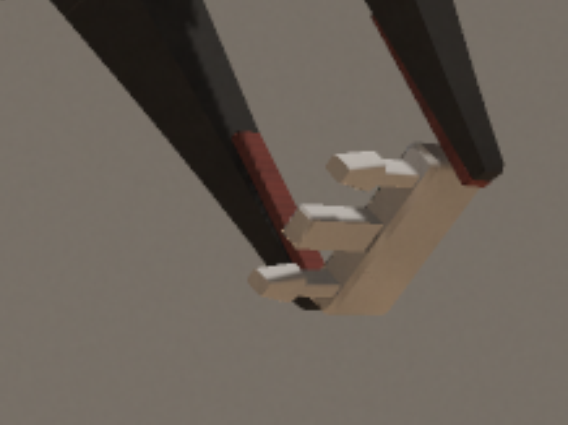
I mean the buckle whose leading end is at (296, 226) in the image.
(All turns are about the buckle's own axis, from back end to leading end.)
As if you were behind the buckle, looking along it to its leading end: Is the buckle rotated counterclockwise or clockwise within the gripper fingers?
clockwise
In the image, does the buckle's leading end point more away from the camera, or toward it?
toward
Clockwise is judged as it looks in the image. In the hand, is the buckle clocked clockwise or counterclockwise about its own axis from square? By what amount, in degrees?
17° counterclockwise
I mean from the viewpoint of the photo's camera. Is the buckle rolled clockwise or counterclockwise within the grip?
counterclockwise
